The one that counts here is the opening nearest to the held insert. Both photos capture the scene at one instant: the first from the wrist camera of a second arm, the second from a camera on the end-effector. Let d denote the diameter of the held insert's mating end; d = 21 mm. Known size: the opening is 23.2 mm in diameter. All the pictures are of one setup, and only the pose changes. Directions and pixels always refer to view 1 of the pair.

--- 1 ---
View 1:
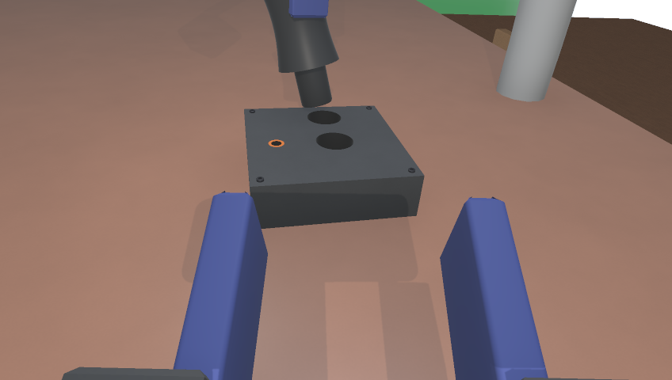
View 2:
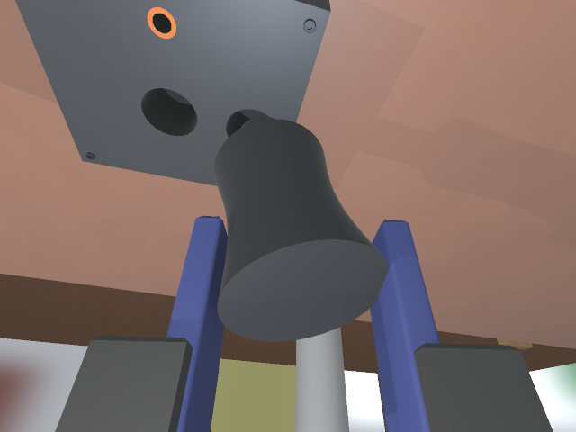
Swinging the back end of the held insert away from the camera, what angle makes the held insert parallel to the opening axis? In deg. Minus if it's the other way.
-8.1
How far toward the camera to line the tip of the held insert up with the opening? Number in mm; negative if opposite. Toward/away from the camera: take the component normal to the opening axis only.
3.9
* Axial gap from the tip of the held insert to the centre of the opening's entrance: 8.4 mm

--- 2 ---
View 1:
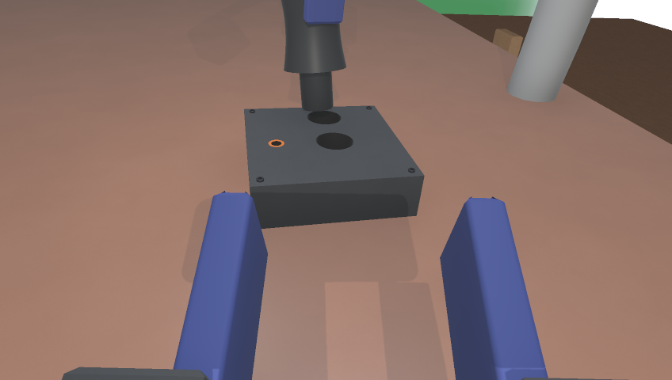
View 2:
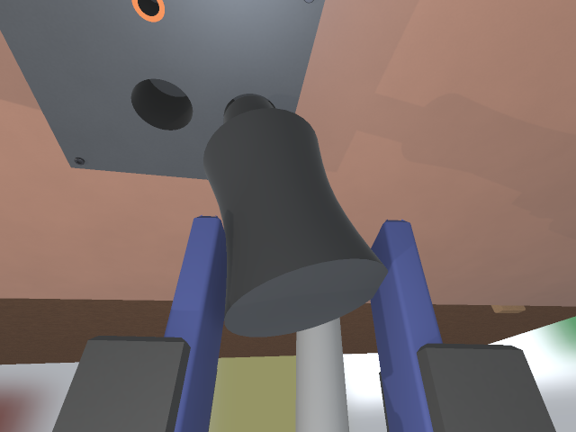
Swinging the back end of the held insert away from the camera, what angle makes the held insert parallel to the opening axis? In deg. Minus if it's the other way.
-9.3
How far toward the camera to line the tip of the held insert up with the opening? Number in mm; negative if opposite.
-2.1
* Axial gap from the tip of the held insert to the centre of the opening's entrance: 7.5 mm

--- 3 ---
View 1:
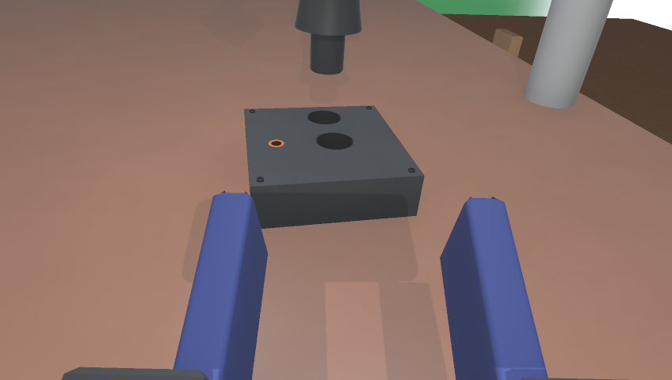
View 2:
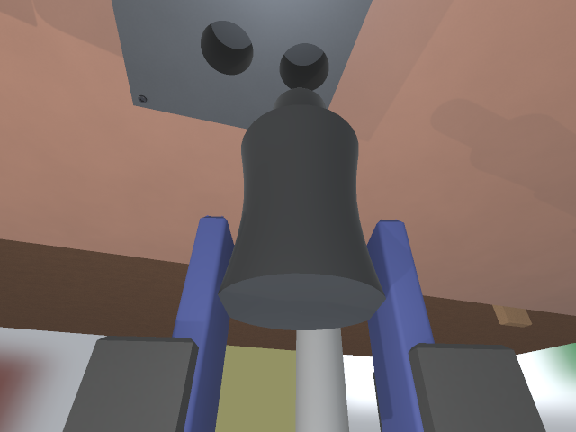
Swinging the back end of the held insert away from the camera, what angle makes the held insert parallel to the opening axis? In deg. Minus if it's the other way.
0.0
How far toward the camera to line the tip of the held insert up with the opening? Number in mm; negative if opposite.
-2.5
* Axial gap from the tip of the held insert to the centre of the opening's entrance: 33.6 mm
